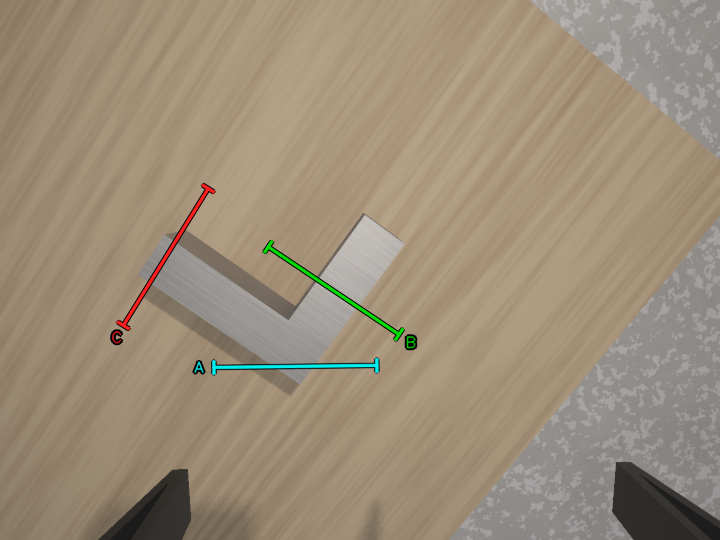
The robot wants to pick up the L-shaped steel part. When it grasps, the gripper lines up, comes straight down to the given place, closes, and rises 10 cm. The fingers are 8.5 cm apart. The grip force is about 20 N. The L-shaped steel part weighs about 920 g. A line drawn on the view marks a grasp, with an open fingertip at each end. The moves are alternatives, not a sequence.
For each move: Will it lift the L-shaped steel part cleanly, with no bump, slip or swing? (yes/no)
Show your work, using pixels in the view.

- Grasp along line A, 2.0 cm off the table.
Open fingertips: (213, 367) and (376, 365)
Way in: clear.
The fingers overlap it by 1.1 cm from their tips.
They meet a corner or a slope.
That's too steep for friction to hold.
Answer: no

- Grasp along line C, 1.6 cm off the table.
Open fingertips: (123, 325) and (208, 188)
Way in: clear.
The fingers overlap it by 1.5 cm from their tips.
Width at the pads: 2.3 cm
Once gripped, the pads press on it head-on.
Weight: about 920 g
Center of mass: (283, 293), 6.2 cm horizontally from the middle of where it's gripped
That's more twist than the pads can resist.
Answer: no
